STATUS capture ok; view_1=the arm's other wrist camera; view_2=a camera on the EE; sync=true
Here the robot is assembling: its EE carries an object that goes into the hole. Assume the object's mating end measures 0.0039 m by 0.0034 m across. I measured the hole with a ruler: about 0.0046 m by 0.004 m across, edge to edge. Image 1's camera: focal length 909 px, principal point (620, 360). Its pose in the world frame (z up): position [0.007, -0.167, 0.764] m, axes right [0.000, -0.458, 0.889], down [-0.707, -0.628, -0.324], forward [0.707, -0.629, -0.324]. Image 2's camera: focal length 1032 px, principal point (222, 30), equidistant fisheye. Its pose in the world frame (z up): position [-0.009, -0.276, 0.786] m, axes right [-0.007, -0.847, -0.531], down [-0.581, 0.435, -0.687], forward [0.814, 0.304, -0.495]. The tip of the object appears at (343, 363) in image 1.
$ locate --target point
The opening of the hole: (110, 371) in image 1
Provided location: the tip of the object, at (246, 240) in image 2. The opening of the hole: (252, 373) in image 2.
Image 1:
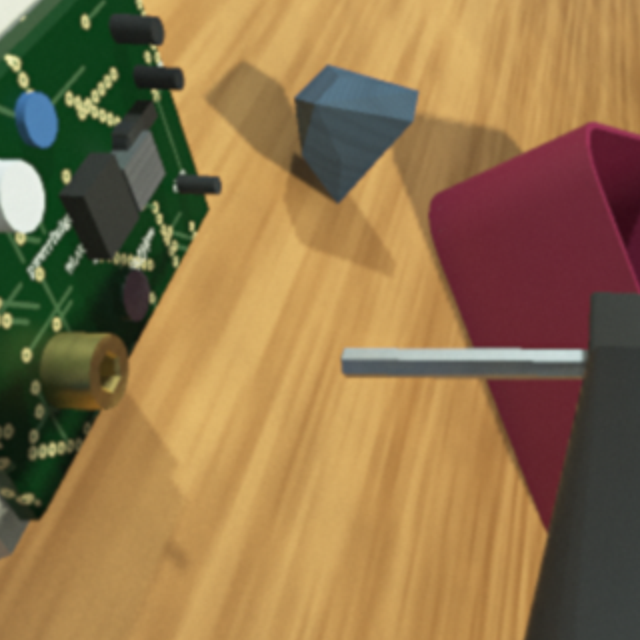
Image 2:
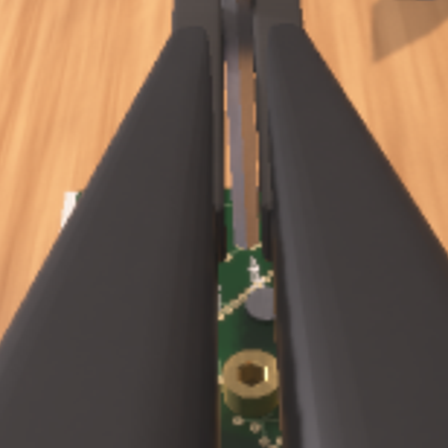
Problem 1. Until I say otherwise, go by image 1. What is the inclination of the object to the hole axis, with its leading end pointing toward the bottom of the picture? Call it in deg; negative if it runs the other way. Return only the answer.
+1.6
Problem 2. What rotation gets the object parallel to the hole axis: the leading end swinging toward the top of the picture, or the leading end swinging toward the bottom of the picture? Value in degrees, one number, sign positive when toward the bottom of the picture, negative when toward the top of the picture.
-1.6
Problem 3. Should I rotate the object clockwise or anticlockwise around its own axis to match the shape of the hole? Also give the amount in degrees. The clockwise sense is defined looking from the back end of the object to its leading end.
Hard to tell from this view: somewhere between 6.0° clockwise and 22.0° anticlockwise. I'd look again from closer, or from another side.
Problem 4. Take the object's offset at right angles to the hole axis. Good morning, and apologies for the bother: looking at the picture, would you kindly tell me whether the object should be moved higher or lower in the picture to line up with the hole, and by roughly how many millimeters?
Lower, by 2.1 mm
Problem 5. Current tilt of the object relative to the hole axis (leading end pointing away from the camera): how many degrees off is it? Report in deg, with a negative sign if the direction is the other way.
-0.8
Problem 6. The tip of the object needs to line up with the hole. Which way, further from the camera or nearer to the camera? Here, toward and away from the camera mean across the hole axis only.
Nearer
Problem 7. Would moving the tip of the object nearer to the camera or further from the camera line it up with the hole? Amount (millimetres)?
Nearer, 1.6 mm
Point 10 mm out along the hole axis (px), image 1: (192, 374)
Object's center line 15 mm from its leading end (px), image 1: (463, 363)
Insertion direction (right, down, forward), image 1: [-1.00, -0.04, -0.04]
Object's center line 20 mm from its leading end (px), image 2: (241, 129)
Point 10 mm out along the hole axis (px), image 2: (251, 335)
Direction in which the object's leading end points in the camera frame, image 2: [0.04, 0.83, 0.56]
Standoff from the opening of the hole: 28.1 mm
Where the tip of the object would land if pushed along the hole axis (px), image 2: (249, 359)
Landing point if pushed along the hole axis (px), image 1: (117, 355)
